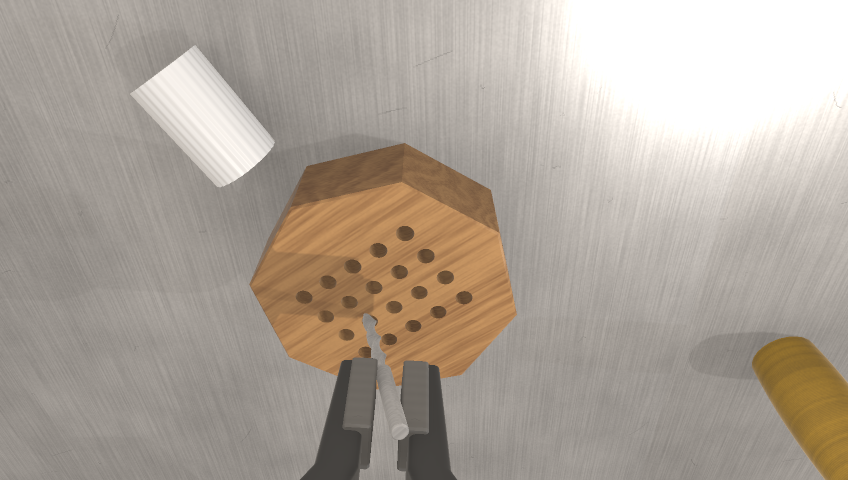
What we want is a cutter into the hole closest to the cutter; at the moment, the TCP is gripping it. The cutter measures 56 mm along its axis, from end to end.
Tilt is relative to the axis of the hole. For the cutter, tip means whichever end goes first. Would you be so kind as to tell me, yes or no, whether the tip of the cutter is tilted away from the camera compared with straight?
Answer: Yes
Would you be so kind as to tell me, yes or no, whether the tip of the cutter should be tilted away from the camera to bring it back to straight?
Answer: No
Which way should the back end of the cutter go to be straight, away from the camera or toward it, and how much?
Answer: Away from the camera, 18 degrees.
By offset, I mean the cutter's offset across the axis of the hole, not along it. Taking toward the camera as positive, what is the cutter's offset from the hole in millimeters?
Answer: 1.8 mm
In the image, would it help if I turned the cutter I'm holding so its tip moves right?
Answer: Yes
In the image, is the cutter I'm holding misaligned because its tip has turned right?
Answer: No
